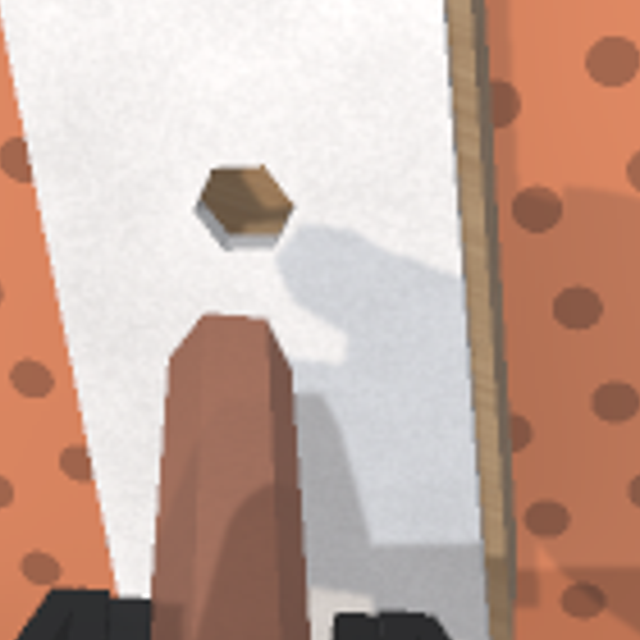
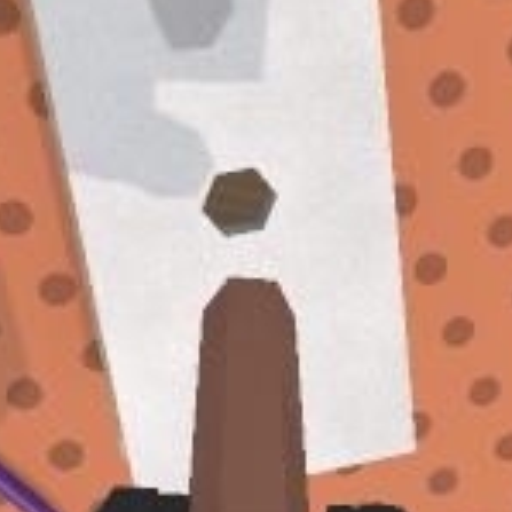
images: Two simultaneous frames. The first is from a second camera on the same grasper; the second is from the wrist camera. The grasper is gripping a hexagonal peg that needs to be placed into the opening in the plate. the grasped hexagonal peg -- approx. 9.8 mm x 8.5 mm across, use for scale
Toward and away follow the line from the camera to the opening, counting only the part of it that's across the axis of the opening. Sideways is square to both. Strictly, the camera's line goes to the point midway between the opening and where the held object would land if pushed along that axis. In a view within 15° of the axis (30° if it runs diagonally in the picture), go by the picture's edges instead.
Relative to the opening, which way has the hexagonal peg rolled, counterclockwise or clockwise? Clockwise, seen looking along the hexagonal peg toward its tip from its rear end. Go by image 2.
Clockwise

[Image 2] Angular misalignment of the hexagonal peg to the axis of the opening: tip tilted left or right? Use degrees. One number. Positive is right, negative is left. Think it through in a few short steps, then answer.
Tip at (249, 314)
30 mm back along its center line: (248, 486)
If it were straight, that would be at (313, 472)
The difference has a component of 65.0 px left
At about 12.13 px/mm, that's 65.0 / 12.13 = 5.4 mm
Its rear end leans asin(5.4 / 30) = 10° that way, so its tip points right
Answer: 10
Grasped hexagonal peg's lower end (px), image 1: (230, 363)
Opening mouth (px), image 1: (243, 208)
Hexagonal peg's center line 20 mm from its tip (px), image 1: (230, 503)
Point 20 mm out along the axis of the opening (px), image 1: (203, 305)
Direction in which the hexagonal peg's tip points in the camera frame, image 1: [-0.02, -0.45, 0.89]
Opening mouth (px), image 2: (239, 202)
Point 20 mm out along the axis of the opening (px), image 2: (269, 264)
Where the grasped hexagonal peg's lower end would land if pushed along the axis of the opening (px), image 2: (206, 210)
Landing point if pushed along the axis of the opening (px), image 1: (287, 204)
